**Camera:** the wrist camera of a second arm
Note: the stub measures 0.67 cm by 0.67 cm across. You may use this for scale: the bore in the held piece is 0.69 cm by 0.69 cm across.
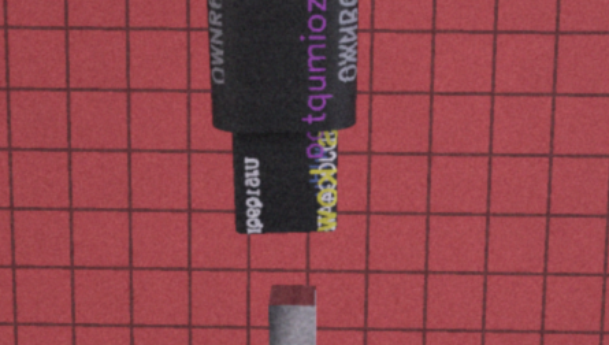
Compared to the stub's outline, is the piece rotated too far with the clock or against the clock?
against

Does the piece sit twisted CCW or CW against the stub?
It sits twisted 5.8° CCW.

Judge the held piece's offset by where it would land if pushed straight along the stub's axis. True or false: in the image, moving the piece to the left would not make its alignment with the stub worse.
False

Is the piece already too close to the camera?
No
